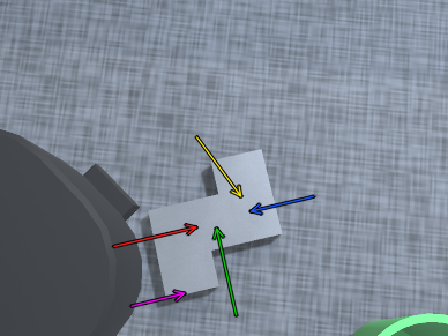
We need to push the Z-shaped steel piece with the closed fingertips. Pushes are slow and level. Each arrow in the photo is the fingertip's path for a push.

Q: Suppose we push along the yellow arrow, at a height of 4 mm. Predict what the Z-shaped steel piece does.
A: It slides, and turns clockwise by about 25° (seen from above).
